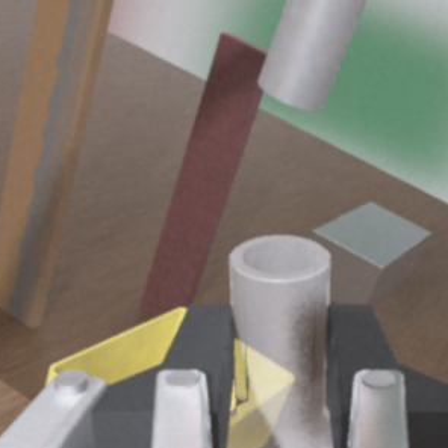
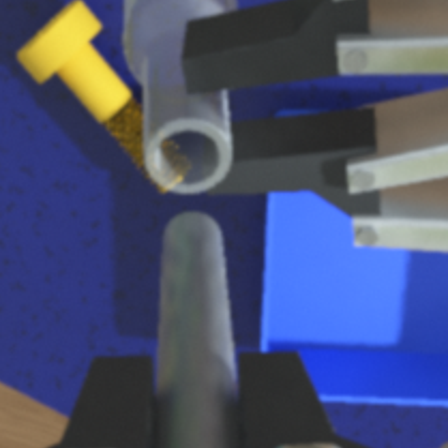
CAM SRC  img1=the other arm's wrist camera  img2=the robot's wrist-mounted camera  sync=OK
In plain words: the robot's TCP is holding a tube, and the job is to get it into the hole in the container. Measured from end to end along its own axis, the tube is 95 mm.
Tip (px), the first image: (290, 93)
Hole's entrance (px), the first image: (279, 256)
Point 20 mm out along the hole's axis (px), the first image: (279, 140)
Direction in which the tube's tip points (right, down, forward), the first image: [-0.35, 0.75, 0.56]
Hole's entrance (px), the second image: (187, 158)
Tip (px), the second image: (192, 240)
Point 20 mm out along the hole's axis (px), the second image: (190, 222)
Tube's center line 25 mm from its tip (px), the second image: (193, 290)
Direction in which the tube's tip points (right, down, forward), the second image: [0.02, -0.46, 0.89]
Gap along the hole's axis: 27 mm
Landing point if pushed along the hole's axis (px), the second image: (187, 150)
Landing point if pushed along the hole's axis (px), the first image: (289, 257)
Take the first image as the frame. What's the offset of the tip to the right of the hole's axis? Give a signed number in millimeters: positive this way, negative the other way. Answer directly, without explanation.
+2
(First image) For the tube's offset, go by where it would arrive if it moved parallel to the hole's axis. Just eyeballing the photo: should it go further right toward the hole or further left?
It should go further left.
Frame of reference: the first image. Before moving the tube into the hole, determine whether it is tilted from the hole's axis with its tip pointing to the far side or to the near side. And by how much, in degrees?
2° to the far side
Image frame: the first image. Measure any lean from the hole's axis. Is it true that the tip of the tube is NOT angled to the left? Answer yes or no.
no
